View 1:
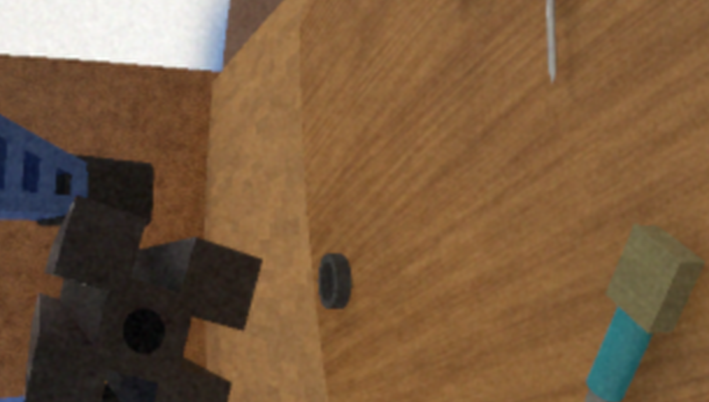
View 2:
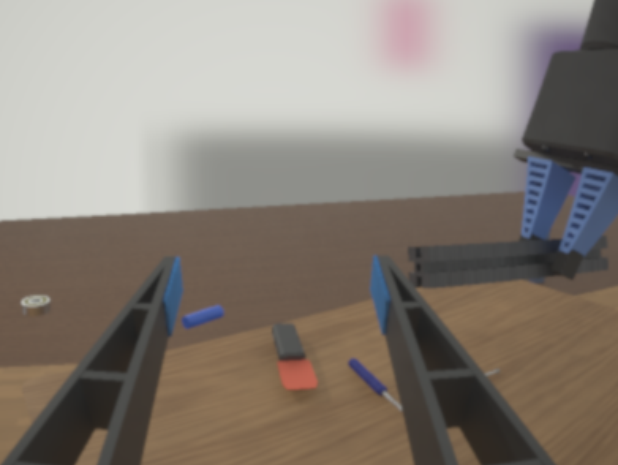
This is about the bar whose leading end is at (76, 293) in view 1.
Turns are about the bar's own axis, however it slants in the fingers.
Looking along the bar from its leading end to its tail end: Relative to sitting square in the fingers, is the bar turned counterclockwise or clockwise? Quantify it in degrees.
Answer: Counterclockwise, 17°
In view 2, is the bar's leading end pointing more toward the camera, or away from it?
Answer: Toward
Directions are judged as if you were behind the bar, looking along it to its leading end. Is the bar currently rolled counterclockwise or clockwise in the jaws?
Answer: Clockwise
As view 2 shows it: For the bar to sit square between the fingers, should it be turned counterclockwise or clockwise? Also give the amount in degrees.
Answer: Clockwise, 17°
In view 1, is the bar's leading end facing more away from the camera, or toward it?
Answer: Away
